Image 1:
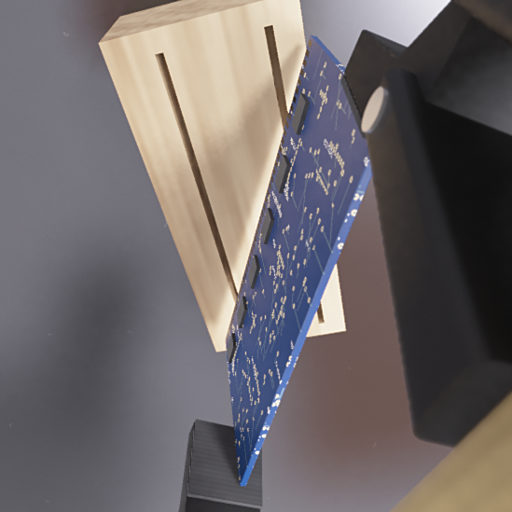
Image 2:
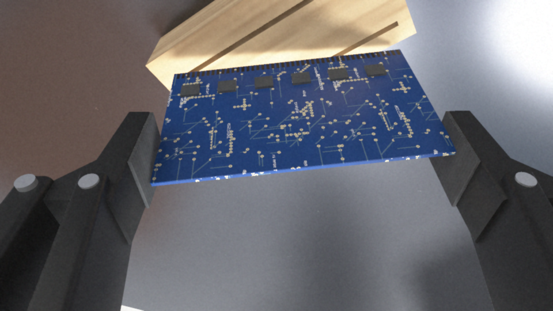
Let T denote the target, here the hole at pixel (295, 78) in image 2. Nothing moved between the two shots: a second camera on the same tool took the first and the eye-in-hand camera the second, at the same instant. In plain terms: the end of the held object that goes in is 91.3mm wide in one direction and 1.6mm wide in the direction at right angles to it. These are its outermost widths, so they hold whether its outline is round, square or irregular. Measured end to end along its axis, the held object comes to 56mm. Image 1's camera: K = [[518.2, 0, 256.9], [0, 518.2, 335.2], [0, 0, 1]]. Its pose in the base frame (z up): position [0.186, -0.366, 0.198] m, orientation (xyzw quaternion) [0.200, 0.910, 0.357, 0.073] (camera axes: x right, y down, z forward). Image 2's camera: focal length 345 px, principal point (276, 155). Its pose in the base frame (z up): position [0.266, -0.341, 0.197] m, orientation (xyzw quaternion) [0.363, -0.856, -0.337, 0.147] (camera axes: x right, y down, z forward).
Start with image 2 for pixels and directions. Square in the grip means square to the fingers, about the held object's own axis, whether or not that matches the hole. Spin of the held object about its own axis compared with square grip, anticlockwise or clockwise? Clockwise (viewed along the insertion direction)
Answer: Anticlockwise

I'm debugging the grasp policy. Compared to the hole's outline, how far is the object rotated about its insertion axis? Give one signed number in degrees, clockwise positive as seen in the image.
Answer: 27°

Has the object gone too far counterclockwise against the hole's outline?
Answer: No

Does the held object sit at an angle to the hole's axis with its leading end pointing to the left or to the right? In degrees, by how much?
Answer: 3° left

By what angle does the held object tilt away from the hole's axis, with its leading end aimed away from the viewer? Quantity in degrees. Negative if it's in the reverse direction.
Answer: -5

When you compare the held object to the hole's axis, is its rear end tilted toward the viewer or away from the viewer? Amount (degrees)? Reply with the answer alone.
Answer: 5° away

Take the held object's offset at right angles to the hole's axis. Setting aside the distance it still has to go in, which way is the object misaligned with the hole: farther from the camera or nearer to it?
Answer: Nearer
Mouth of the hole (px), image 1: (300, 205)
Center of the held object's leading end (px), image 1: (262, 217)
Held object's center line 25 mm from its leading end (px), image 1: (274, 267)
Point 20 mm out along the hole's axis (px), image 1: (306, 243)
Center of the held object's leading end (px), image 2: (286, 63)
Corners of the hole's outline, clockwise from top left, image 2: (214, 119), (392, 23), (394, 27), (217, 122)
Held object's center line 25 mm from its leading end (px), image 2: (292, 102)
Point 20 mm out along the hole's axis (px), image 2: (297, 104)
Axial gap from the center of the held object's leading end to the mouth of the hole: 5.6 mm
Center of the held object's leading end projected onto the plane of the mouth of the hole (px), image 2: (286, 56)
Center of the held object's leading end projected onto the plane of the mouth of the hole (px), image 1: (261, 207)
